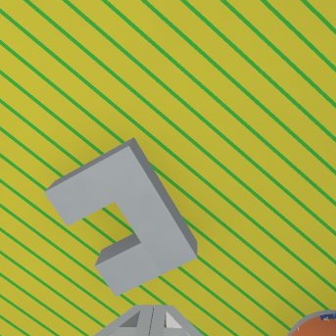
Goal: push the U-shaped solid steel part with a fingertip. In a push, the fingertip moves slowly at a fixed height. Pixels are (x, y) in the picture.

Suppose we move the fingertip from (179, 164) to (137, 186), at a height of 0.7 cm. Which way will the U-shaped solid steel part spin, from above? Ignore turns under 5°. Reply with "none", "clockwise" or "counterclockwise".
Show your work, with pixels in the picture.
In the picture, it goes mostly left.
The center of mass is at (129, 215).
The push's line passes above the center of mass.
Pushing left, above the center of mass, turns it counterclockwise.
Answer: counterclockwise
